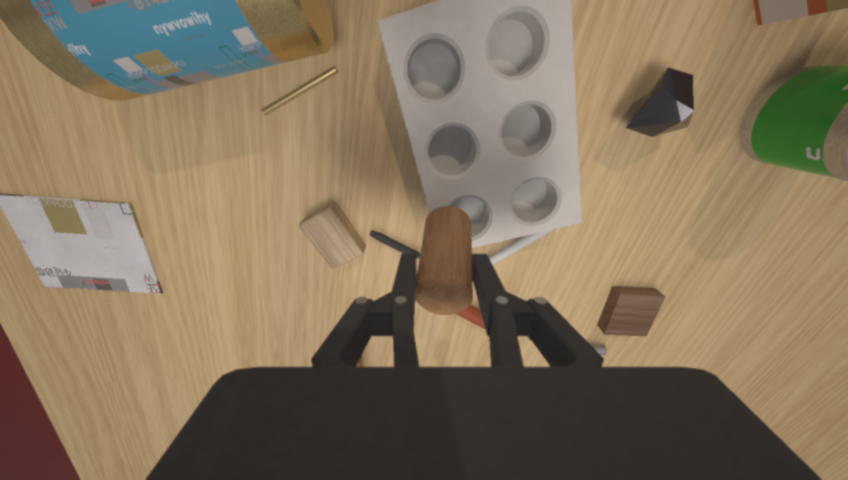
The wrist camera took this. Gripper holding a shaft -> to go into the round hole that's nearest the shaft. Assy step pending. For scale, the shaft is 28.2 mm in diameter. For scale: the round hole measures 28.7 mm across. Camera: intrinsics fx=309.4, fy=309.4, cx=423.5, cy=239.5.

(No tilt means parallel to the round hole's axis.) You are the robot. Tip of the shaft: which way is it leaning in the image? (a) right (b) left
a
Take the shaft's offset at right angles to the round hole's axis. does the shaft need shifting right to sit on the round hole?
yes
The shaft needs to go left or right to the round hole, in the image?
Right
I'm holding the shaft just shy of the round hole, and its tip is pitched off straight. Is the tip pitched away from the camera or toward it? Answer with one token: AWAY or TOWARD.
TOWARD
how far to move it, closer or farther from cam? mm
farther, 5.2 mm
